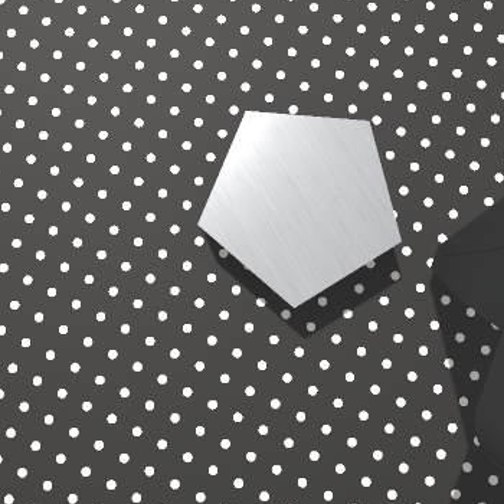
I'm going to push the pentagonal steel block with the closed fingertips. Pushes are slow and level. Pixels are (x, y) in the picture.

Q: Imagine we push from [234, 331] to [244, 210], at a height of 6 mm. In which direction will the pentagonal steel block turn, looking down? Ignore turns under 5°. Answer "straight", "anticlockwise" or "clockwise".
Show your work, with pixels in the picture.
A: In the picture, it goes mostly up.
The center of mass is at [297, 203].
The push's line passes left of the center of mass.
Pushing up, left of the center of mass, turns it clockwise.
Answer: clockwise
